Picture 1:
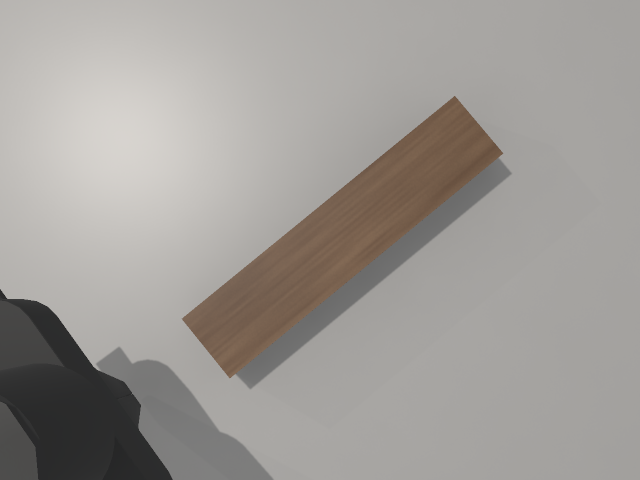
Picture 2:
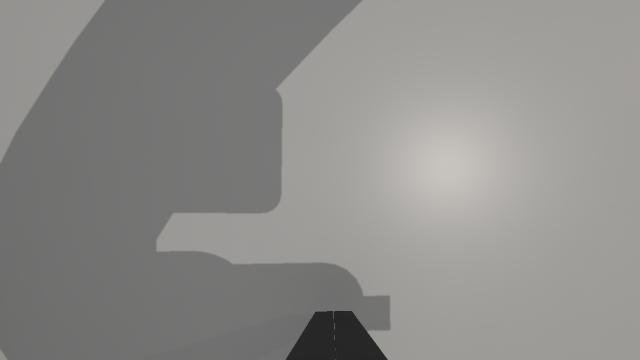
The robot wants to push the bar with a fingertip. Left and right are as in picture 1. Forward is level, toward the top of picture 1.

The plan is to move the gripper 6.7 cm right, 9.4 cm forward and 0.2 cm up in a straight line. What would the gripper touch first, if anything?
The bar
